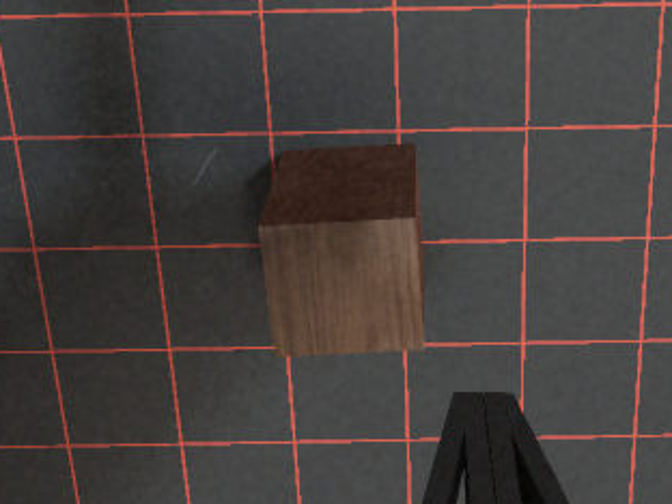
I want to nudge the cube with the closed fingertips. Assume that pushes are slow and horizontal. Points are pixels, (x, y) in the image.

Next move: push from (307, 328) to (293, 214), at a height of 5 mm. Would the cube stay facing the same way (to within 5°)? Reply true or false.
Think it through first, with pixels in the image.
In the image, it goes mostly up.
The center of mass is at (349, 243). Projected to the push's height, it's at (353, 214).
The push's line passes left of the center of mass.
Pushing up, left of the center of mass, turns it clockwise.
Answer: false
